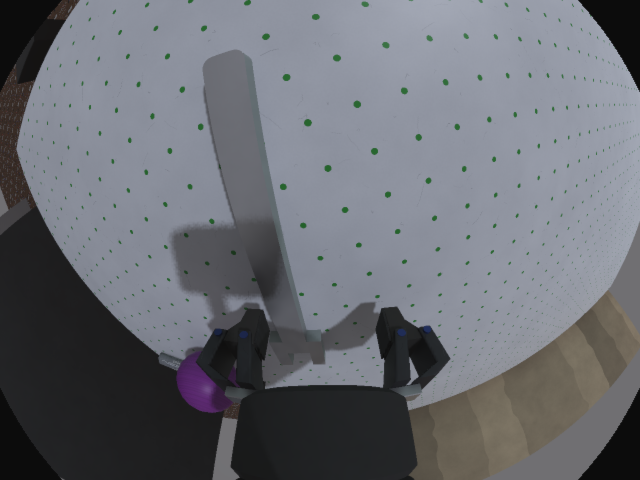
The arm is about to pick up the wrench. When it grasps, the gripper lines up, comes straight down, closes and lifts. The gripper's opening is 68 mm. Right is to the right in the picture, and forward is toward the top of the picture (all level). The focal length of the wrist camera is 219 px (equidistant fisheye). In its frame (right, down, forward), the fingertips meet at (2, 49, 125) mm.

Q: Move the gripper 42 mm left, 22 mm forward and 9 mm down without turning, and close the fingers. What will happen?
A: It's held firmly, and lifts cleanly.

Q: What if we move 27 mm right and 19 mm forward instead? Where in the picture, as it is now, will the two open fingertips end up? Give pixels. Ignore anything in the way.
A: (309, 301) and (426, 295)

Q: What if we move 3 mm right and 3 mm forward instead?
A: (270, 317) and (383, 315)
